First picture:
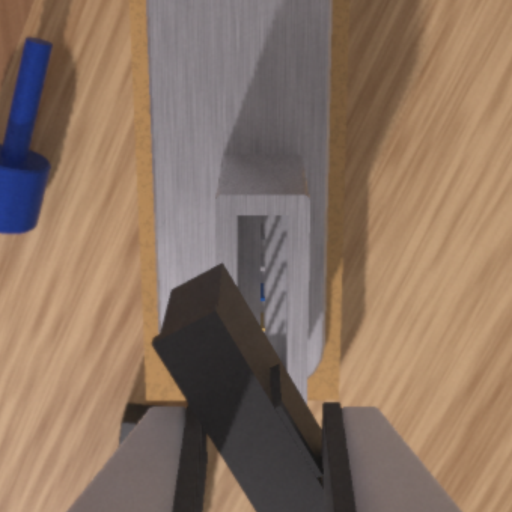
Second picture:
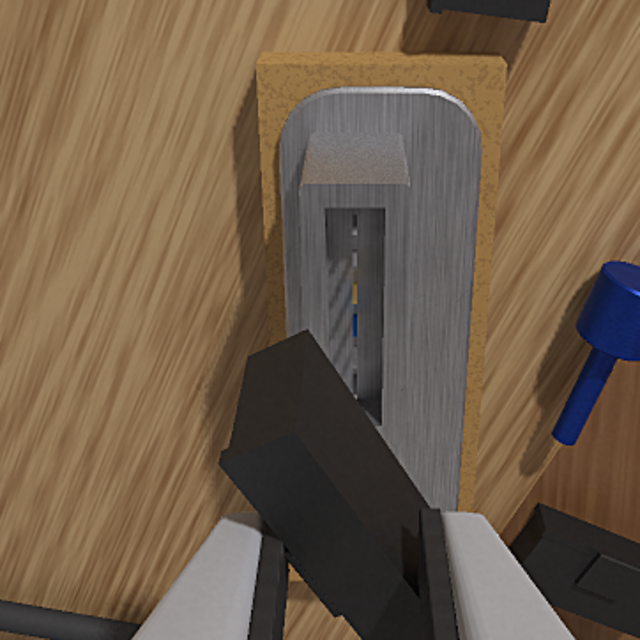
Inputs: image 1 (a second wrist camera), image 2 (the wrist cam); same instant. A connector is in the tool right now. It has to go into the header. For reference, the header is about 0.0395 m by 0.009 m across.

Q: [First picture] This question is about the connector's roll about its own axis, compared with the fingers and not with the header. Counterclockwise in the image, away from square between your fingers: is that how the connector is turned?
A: Yes
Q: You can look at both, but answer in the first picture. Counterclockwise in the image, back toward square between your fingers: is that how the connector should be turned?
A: No
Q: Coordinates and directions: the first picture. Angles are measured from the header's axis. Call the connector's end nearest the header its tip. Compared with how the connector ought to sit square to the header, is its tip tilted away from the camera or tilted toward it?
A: Away from the camera
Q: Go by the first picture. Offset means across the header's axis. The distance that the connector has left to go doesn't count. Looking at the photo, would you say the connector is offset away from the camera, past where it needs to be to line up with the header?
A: No
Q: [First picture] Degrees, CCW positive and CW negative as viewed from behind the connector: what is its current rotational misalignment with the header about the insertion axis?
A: 29°
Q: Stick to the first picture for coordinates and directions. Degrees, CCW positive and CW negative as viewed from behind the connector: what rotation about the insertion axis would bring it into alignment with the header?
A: -29°
